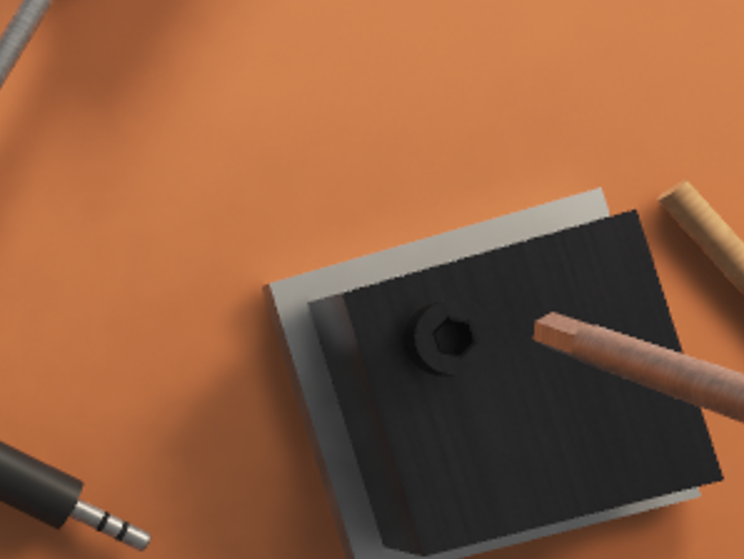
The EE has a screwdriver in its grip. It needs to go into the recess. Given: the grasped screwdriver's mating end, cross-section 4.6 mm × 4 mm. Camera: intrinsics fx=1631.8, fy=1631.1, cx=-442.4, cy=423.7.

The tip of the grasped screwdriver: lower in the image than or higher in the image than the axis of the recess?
lower
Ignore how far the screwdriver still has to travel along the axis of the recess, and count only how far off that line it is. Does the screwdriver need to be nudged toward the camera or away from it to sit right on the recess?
Away from it
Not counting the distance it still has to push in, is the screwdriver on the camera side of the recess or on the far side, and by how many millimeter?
On the camera side, 1.6 mm.
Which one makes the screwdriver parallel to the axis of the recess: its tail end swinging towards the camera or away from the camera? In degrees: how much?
3.2° towards
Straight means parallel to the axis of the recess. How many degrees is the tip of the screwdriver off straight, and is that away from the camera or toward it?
3.2°, toward the camera
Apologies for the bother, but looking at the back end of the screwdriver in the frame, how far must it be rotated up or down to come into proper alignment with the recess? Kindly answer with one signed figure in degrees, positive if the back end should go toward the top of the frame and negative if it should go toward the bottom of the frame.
+14.1°
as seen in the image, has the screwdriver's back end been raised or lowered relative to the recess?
it's been lowered.
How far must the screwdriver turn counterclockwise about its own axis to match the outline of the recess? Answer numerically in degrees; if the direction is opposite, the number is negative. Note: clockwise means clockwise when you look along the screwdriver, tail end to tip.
16.3
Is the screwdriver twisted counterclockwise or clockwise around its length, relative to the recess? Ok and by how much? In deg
16.3° clockwise
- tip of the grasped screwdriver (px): (549, 329)
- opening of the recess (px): (455, 336)
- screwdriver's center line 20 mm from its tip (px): (636, 360)
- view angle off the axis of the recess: 18.5°
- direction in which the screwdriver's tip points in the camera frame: [0.09, -0.23, 0.97]
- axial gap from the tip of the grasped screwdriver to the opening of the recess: 37.6 mm
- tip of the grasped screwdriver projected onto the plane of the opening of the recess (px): (445, 344)
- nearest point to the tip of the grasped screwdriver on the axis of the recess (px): (562, 321)
